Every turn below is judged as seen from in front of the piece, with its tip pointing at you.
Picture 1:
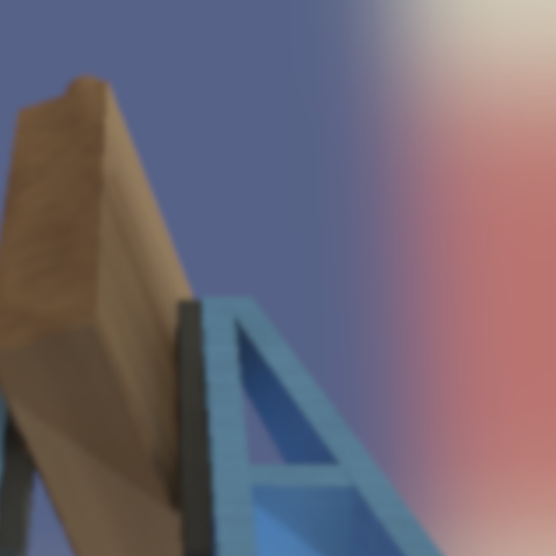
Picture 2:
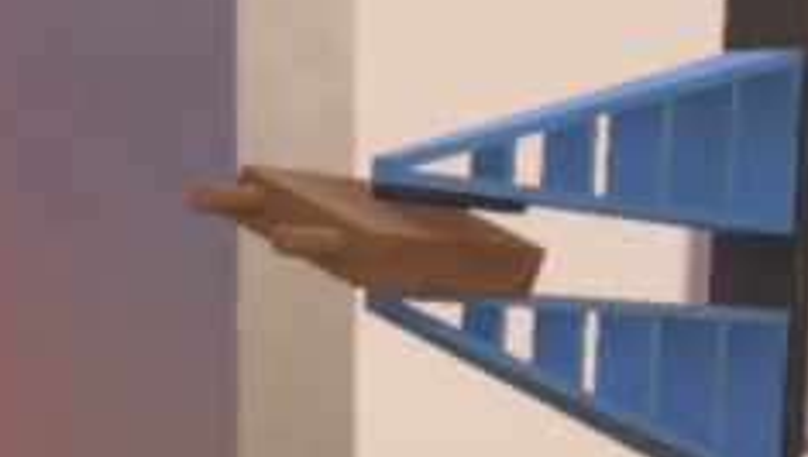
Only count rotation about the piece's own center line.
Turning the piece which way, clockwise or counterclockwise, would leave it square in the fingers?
counterclockwise
